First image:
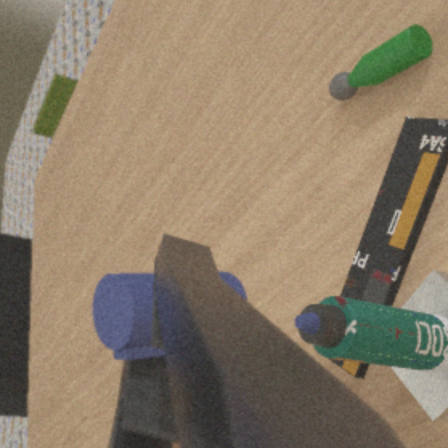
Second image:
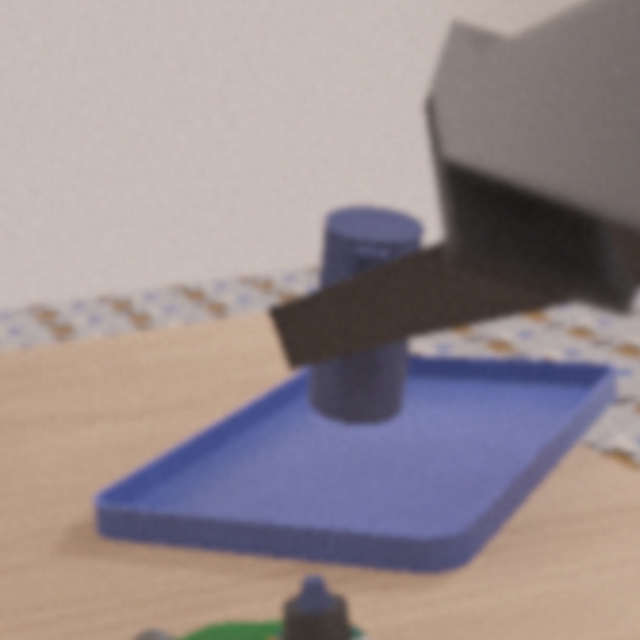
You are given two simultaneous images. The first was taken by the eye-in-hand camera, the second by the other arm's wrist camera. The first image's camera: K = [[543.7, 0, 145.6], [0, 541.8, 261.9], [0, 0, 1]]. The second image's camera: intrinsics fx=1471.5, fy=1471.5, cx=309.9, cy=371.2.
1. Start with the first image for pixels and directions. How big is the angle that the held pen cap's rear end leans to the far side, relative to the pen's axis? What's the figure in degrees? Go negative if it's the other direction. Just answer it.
-11
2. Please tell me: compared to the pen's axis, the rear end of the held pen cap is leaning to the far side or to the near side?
near side
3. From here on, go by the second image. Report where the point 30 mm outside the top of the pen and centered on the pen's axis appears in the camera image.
(301, 424)
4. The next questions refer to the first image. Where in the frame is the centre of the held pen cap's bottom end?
(224, 304)
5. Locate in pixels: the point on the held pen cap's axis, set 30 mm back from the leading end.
(128, 310)
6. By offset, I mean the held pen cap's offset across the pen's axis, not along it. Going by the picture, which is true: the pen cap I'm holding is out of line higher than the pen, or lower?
higher
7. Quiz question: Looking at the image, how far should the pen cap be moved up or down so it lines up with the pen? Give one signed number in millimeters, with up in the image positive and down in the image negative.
-1.4 mm
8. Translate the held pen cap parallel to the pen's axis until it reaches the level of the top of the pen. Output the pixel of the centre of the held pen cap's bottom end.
(322, 320)
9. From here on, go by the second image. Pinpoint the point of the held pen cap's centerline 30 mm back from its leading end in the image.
(371, 247)
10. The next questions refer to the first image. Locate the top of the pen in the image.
(298, 321)
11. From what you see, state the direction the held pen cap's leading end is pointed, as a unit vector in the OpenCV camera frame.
[0.81, 0.00, 0.58]
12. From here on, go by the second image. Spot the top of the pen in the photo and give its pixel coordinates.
(313, 579)
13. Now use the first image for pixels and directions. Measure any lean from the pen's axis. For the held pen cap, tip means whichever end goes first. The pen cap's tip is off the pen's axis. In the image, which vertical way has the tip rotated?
Up
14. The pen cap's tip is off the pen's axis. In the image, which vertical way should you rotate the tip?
Down
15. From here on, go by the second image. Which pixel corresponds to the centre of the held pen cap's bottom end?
(354, 403)
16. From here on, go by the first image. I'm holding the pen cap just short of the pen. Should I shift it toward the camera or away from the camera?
I should shift it away from the camera.
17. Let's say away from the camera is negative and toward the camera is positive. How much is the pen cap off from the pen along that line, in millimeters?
+9.7 mm
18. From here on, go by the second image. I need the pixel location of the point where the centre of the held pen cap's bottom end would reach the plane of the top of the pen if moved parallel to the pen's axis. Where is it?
(366, 577)
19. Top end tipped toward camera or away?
toward
